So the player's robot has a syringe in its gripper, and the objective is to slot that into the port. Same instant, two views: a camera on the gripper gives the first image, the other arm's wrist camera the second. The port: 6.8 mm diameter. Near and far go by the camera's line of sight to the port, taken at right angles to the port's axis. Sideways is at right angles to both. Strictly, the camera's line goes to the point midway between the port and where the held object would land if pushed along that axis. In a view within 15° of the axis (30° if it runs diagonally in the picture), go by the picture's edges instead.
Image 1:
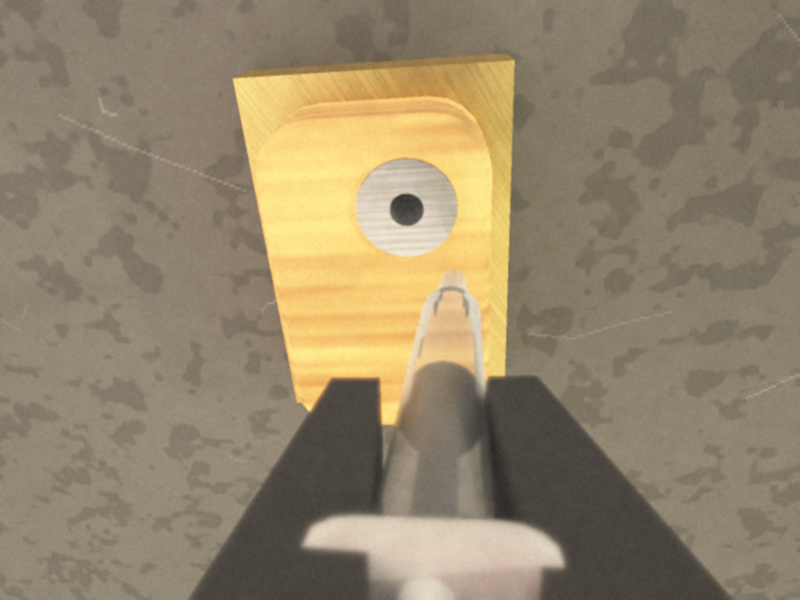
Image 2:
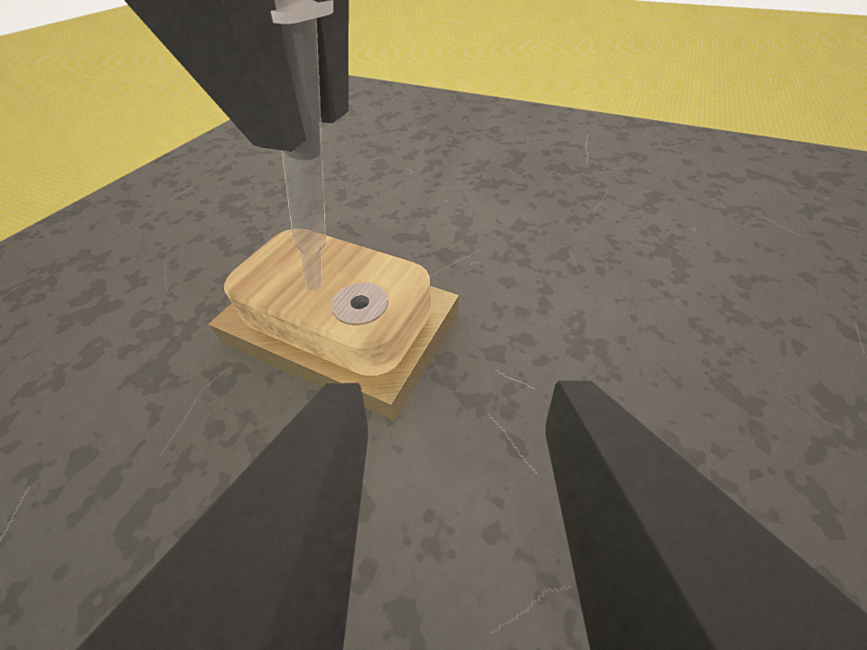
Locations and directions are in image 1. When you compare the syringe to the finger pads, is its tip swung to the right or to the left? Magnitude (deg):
Right, 6 degrees
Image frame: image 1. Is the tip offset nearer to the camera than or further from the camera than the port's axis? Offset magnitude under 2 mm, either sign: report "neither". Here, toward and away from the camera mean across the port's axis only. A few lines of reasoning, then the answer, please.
Image 1: tip at [453, 281], port at [406, 210]
Image 2: tip at [313, 285], port at [359, 302]
Let g be the gap along the axis, d the offset away from image 1's camera, and s the offset to the right in image 1
s ≈ 8.7 mm
In image 1 it looks 12.2 mm out along the axis: 0.35 g + 0.93 d - 0.1 s = 12.2
In image 2 it looks 8.6 mm out along the axis: 0.71 g + 0.49 d - 0.5 s = 8.6
Solving: g = 11.5 mm, d = 9.7 mm
So: Further
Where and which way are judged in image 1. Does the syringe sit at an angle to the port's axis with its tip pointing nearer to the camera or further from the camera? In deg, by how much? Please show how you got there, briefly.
If it were straight, the syringe would be seen about 28° from end-on
It's seen about 16° from end-on
Its tail end leans 28 - 16 = 12° nearer to the camera, so its tip points further from the camera
So: Further, 12 degrees
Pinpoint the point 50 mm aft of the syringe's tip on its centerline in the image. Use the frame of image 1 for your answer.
[442, 416]
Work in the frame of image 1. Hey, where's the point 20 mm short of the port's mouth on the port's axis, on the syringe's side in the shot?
[402, 253]
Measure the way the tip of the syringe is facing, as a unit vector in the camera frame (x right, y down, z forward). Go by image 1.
[0.11, -0.30, 0.95]
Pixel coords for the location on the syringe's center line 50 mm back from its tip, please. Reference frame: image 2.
[300, 130]
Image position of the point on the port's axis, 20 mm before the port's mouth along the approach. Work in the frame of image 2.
[348, 257]
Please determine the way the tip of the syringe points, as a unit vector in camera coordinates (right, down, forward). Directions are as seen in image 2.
[-0.19, 0.60, 0.78]
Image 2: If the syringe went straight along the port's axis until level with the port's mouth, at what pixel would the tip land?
[322, 309]
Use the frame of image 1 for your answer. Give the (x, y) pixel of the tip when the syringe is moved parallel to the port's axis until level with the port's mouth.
[451, 254]
